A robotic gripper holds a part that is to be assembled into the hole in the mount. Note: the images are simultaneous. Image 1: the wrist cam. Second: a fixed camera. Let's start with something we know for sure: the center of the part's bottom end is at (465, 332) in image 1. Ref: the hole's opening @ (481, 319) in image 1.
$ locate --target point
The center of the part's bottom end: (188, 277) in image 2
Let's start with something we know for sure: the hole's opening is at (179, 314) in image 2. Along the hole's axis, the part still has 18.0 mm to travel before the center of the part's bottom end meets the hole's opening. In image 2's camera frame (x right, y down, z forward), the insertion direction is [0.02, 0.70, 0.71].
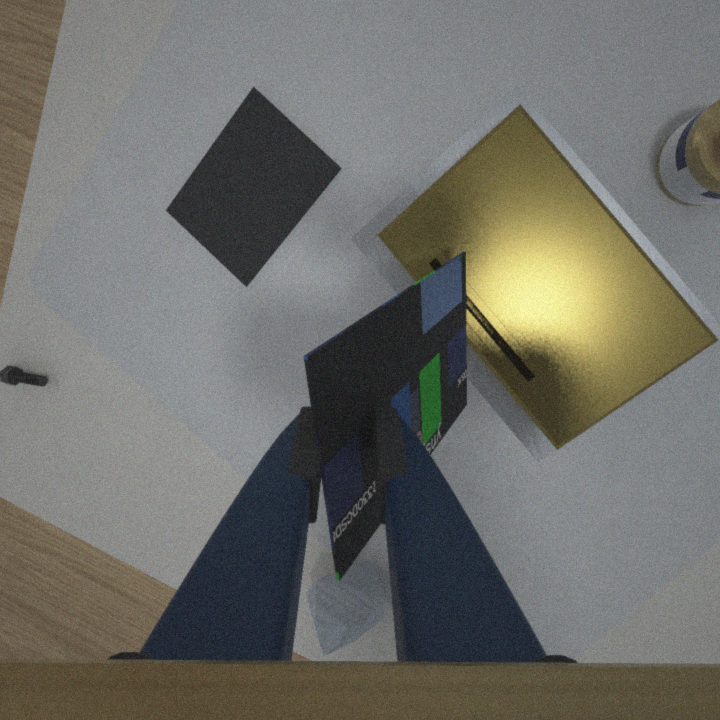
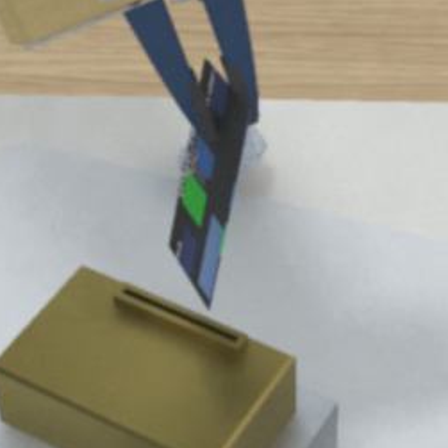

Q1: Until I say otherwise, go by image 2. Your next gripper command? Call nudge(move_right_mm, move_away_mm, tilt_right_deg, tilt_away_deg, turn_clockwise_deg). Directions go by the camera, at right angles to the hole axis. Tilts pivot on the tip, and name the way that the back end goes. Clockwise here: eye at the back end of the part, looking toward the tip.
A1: nudge(-5.0, -4.0, -14, -19, -41)
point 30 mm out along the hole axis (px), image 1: (484, 328)
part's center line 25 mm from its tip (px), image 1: (437, 361)
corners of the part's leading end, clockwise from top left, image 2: (169, 248), (171, 248), (208, 308), (206, 308)
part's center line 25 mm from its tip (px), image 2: (199, 223)
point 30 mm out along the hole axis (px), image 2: (174, 265)
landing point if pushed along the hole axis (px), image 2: (190, 306)
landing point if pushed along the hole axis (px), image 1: (465, 327)
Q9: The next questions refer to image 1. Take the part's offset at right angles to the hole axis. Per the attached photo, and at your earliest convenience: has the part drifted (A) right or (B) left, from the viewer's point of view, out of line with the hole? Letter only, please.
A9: B
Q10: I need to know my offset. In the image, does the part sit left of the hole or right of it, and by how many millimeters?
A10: Left of it, 6 mm
